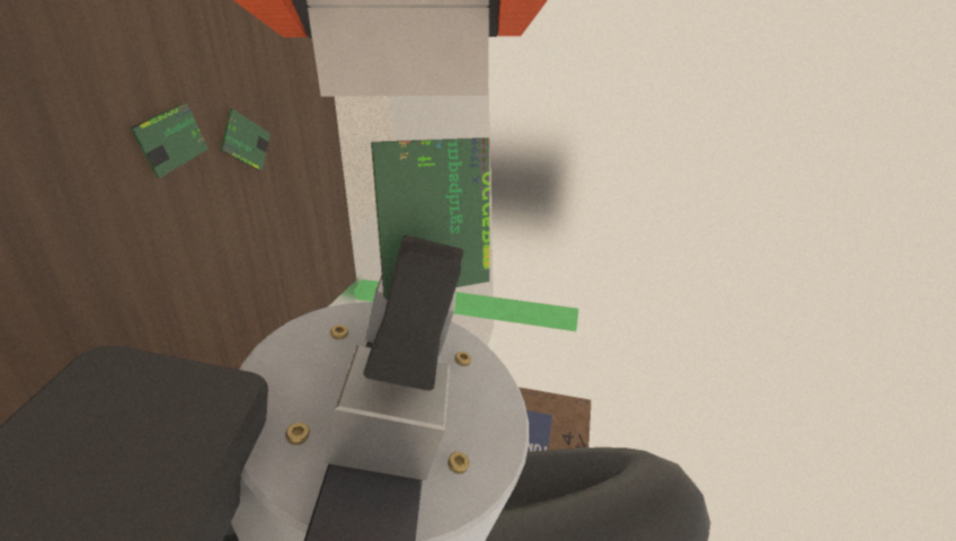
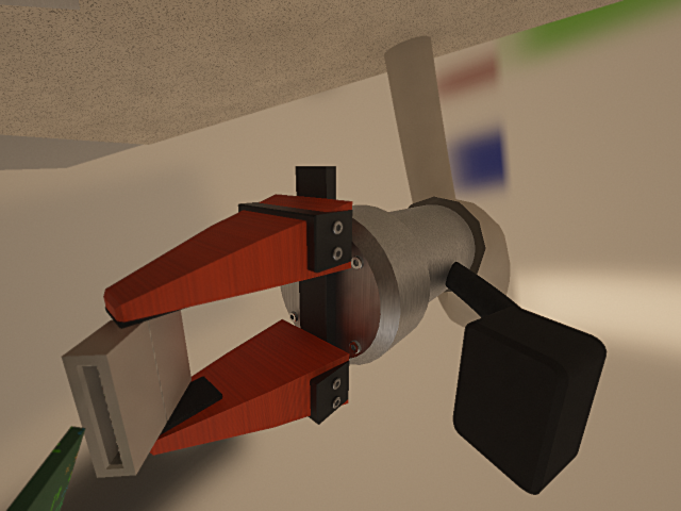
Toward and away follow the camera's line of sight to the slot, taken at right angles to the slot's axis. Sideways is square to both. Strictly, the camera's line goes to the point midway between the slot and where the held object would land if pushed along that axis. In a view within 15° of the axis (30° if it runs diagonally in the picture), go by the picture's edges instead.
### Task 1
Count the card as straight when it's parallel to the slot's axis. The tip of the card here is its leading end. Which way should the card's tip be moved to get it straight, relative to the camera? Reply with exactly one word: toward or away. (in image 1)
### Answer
toward

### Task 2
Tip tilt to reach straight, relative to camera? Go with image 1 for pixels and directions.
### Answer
8° toward the camera.

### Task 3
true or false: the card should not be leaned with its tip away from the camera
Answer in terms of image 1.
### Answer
true

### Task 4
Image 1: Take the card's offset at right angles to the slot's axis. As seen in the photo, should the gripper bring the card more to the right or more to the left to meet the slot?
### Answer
It should bring it more to the left.

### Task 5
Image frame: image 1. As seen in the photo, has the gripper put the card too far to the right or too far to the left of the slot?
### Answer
It has put it too far to the right.

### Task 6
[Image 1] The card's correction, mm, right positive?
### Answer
-4.2 mm

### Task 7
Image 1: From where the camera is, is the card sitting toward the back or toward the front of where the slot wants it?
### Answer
back

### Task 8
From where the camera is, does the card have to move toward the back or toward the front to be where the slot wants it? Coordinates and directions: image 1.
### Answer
front

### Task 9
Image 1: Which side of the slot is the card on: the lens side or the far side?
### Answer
the far side
